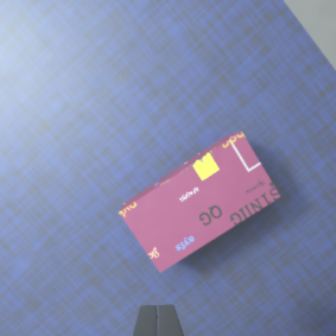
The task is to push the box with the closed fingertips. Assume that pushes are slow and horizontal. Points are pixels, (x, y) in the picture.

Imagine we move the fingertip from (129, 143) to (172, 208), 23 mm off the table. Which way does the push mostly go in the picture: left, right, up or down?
down

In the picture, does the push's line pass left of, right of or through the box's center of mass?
Left of it

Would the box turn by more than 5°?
Yes.
